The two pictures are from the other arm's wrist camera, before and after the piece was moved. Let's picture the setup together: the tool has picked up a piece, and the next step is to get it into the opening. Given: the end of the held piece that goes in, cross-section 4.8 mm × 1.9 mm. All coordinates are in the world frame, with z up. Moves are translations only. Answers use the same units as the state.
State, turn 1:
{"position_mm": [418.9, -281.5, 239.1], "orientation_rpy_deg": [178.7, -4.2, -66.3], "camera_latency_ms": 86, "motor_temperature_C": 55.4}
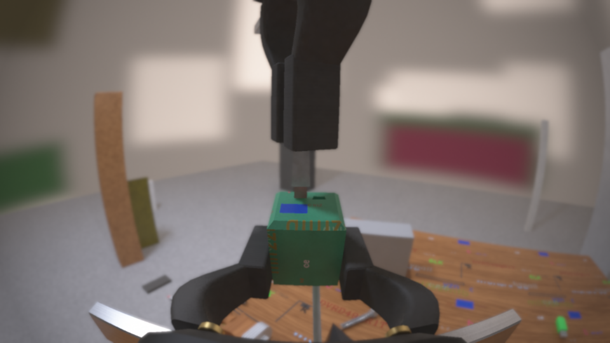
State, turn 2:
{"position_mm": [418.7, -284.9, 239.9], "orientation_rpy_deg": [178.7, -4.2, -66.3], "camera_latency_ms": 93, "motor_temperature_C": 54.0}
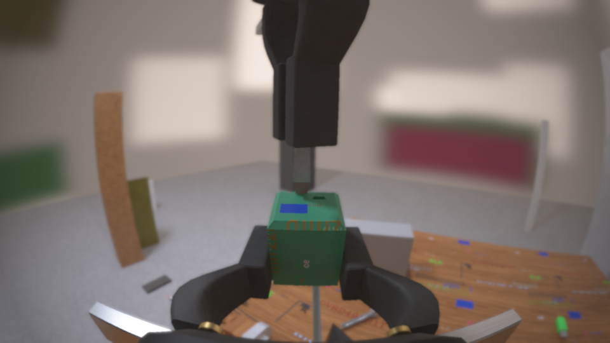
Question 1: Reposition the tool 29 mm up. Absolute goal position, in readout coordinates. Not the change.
[418.7, -284.9, 268.9]
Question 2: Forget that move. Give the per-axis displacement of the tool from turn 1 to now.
[-0.2, -3.4, 0.8]
